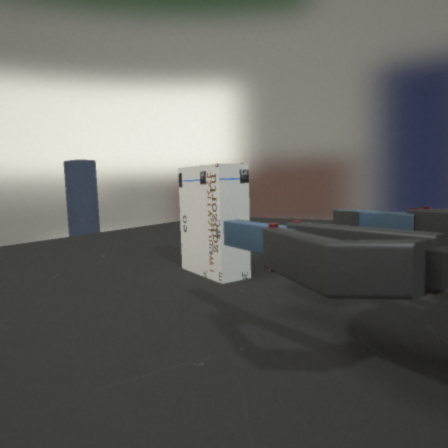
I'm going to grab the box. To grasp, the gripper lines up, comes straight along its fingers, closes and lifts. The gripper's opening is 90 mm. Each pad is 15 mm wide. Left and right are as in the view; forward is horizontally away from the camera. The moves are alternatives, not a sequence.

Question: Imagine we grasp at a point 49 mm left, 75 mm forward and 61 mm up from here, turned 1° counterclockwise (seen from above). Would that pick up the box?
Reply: No

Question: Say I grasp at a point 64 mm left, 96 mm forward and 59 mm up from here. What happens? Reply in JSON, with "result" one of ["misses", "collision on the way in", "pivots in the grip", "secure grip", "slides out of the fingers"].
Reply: {"result": "misses"}

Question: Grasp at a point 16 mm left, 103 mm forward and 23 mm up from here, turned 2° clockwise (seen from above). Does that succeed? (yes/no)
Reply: no
